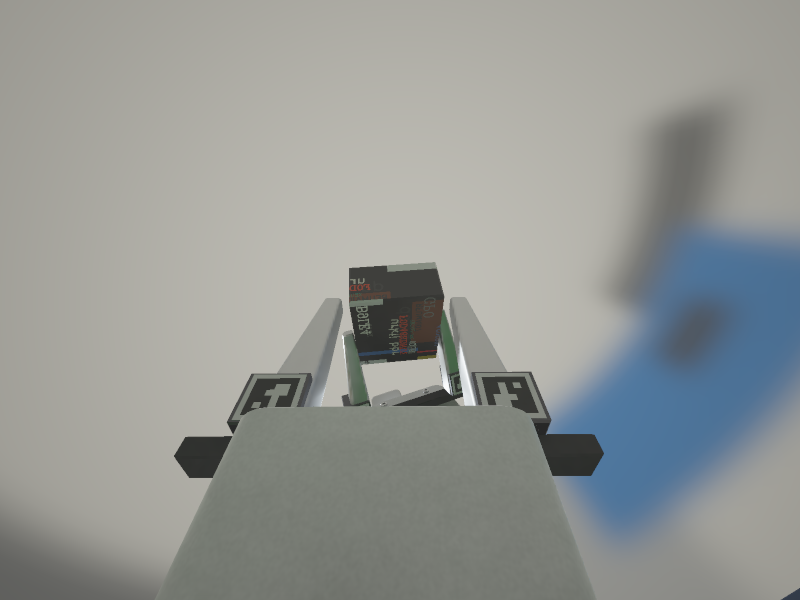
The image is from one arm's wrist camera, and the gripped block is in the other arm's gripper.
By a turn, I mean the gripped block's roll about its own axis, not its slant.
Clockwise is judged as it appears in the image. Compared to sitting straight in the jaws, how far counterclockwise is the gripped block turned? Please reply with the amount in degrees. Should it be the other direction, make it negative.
-13.2
